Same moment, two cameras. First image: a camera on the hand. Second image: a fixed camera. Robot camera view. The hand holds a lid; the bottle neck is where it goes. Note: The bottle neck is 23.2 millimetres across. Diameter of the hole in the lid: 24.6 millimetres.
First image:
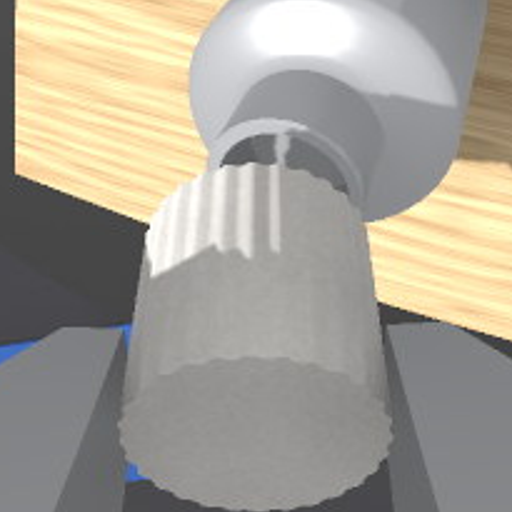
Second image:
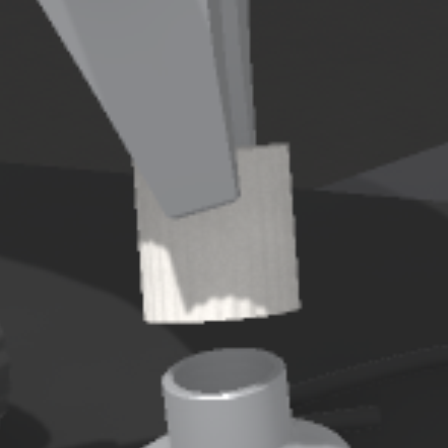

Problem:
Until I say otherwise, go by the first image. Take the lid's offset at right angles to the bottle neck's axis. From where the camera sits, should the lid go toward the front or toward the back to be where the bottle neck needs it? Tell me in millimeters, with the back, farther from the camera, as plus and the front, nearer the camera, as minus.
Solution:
-1 mm

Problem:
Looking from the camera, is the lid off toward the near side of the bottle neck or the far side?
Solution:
Far side

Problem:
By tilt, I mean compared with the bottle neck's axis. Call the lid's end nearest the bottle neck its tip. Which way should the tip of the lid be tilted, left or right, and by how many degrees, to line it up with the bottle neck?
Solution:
Right, 17 degrees

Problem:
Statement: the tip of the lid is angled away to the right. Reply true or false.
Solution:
false
